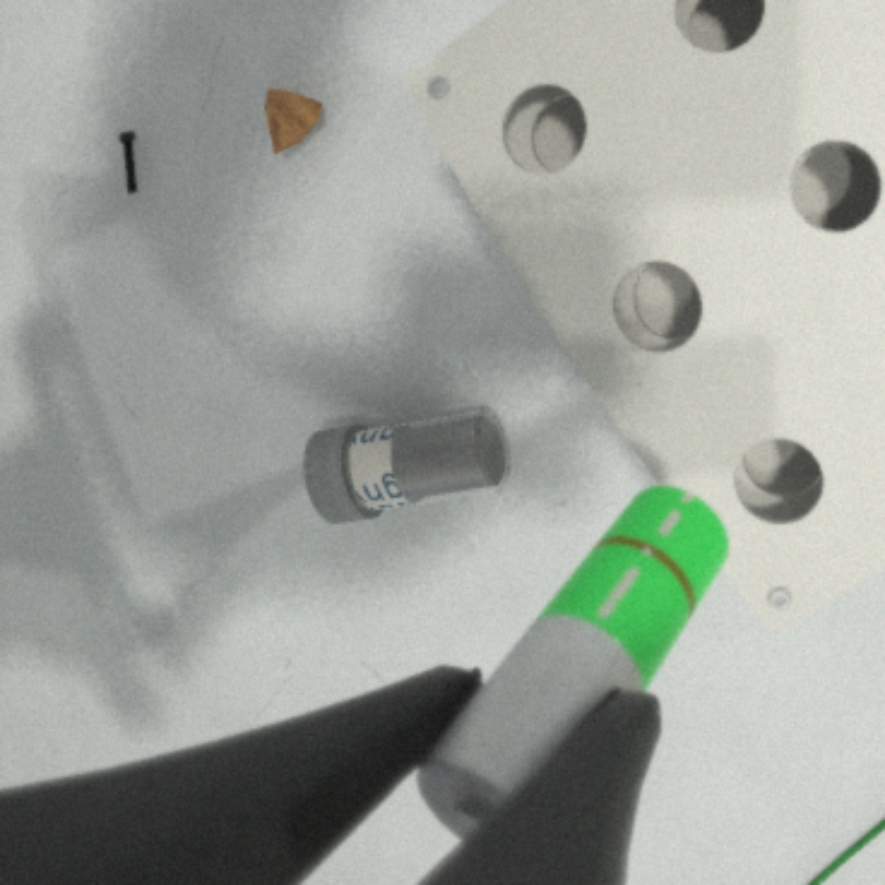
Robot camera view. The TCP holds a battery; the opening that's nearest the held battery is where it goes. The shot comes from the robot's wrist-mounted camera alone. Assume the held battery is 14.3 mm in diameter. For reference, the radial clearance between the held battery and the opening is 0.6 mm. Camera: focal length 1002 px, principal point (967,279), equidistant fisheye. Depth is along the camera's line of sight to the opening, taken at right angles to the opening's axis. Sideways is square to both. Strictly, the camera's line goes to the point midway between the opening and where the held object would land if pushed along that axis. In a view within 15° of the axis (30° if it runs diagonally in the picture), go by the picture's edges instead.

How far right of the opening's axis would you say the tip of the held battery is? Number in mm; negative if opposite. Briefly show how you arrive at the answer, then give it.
Tip at (678,531), opening at (778,481)
Gap along the axis ≈ 45.3 mm
Pushed straight in, it lands at (719,448)
Its miss has a component of 67.1 px left
Scale that way ≈ 5.81 px/mm
Offset = 67.1 / 5.81 = 11.5 mm
So: -11.5

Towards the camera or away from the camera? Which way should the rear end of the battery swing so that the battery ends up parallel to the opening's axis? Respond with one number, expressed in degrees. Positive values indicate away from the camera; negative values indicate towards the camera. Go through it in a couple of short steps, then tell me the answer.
Tip at (678,531)
50 mm back along its center line: (478,818)
If it were straight, that would be at (590,718)
The difference has a component of 161.2 px away from the camera
At about 8.84 px/mm, that's 161.2 / 8.84 = 18.2 mm
Its rear end leans asin(18.2 / 50) = 21° that way, so its tip points towards the camera
So: -21

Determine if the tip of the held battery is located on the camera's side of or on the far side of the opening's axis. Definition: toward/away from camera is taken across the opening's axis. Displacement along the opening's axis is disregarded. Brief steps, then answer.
Tip at (678,531), opening at (778,481)
Gap along the axis ≈ 45.3 mm
Pushed straight in, it lands at (719,448)
Its miss has a component of 10.8 px towards the camera
Scale that way ≈ 5.56 px/mm
Offset = 10.8 / 5.56 = 1.9 mm
So: Camera's side

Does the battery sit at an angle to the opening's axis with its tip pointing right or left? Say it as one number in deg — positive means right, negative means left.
9
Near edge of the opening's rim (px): (793,441)
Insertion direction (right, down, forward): [-0.12, -0.07, 0.99]
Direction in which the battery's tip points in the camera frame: [0.16, -0.35, 0.92]
